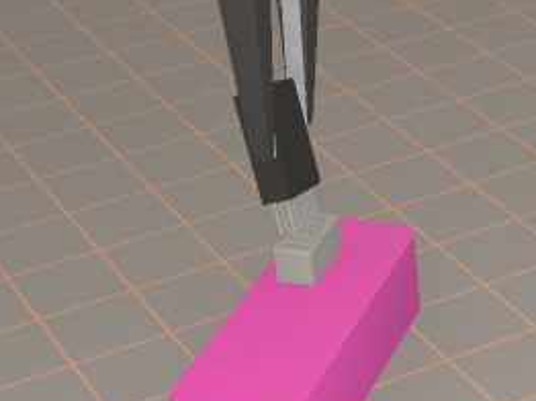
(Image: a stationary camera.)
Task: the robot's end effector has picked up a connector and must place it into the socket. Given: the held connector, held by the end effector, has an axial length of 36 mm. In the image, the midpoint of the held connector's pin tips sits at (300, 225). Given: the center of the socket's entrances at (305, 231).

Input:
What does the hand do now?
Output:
Tilt the connector's rear end 8 degrees to the right and 19 degrees toward the viewer, pivoting on its lower end. Move the connector 1.0 mm to the right and 1.3 mm away from the viewer. Then push it straight in.
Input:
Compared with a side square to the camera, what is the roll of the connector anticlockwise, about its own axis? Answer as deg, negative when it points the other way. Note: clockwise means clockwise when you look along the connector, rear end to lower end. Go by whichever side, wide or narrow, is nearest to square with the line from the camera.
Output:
-27
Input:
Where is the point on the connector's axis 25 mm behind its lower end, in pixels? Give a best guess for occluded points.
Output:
(274, 128)
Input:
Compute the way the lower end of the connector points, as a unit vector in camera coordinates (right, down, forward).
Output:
[0.22, 0.93, 0.30]
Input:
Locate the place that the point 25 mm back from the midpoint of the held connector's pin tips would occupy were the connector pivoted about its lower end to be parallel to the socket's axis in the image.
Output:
(289, 135)
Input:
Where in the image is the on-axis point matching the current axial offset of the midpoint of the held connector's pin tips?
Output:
(304, 222)
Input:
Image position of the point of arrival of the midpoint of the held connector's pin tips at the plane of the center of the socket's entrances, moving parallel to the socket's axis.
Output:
(301, 234)
